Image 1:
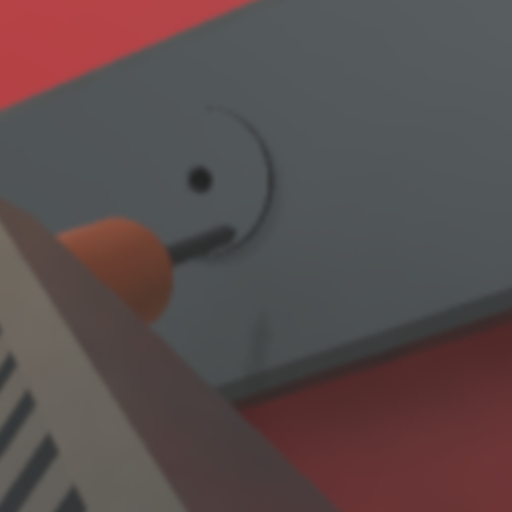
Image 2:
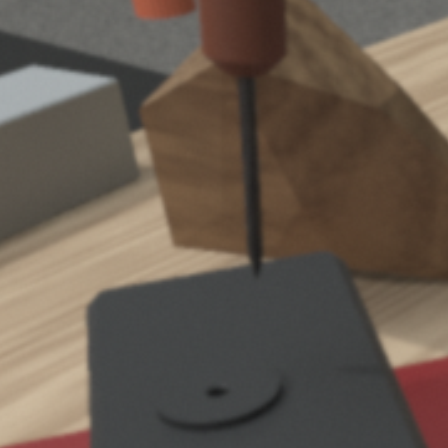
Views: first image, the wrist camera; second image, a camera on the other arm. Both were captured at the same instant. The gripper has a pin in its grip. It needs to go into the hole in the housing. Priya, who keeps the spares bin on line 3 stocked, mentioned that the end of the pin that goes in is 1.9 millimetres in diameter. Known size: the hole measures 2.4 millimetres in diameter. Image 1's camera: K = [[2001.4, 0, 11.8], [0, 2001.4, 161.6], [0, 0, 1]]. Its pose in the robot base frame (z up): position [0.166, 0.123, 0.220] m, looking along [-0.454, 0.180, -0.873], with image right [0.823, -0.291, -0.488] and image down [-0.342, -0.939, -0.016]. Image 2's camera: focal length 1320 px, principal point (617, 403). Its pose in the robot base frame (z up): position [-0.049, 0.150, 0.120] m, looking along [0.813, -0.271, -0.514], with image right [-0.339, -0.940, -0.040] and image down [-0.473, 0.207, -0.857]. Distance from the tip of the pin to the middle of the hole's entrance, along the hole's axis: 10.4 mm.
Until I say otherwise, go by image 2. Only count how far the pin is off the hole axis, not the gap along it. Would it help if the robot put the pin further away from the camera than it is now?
No

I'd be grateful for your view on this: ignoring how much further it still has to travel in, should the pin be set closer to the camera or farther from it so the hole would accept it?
closer

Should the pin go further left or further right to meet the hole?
left

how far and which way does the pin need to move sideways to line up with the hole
7.0 mm left

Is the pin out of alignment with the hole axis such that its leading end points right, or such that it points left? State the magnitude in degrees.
Left, 7°

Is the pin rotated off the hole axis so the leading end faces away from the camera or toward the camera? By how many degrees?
0°
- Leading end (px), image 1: (235, 230)
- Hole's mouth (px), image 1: (199, 180)
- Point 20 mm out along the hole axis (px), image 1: (106, 179)
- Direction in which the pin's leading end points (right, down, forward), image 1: [0.44, -0.10, 0.89]
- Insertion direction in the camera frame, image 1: [0.49, 0.02, 0.87]
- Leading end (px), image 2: (256, 277)
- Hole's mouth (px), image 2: (218, 390)
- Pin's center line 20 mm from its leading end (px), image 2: (248, 111)
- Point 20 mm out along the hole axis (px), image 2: (182, 232)
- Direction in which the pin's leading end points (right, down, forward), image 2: [-0.08, 0.88, 0.47]
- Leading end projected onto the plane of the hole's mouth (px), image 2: (272, 355)
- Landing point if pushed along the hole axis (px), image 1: (279, 228)
